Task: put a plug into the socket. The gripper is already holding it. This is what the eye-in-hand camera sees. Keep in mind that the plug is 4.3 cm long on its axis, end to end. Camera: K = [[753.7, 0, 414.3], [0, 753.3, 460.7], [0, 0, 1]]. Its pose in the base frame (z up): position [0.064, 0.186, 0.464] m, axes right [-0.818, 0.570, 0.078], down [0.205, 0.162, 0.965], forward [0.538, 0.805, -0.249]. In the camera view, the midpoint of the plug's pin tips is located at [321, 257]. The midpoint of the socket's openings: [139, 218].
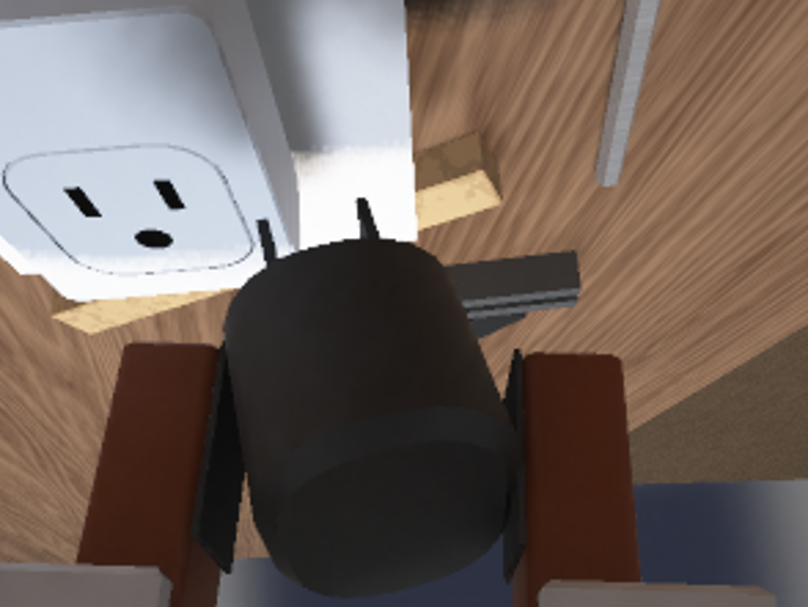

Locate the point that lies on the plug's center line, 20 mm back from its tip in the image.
[352, 365]

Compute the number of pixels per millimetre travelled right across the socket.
7.0

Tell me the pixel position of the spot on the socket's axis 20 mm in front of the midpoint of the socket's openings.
[138, 340]

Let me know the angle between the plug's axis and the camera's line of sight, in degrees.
40.8

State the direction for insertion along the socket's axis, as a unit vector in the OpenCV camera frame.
[-0.08, -0.97, 0.25]

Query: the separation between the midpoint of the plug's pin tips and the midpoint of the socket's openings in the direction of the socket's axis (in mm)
14.5

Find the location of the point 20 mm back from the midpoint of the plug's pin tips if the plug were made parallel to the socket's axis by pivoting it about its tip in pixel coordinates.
[329, 396]

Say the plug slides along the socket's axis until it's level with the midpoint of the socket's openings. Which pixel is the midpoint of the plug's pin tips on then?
[316, 164]

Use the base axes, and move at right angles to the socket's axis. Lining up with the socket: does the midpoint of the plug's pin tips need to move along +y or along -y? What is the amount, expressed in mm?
7.8 mm -y

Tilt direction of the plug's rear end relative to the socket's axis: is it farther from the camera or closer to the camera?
closer

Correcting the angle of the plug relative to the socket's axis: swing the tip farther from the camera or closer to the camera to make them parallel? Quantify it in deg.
20.9 deg closer

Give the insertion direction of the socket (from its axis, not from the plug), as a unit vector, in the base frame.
[0.00, 0.00, -1.00]

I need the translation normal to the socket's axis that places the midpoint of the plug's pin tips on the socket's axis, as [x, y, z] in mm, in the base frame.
[29.0, -7.8, 0.0]

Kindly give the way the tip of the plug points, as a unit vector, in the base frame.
[0.33, 0.16, -0.93]

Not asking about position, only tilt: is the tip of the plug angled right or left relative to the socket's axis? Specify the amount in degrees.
5.8 deg left

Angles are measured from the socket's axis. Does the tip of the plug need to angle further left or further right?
Further right

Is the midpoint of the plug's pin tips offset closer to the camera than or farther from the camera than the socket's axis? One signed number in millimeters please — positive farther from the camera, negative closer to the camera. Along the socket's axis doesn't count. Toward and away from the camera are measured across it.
-16.3

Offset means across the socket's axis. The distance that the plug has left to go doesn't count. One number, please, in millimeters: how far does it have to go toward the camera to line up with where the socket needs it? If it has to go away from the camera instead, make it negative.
-16.3 mm
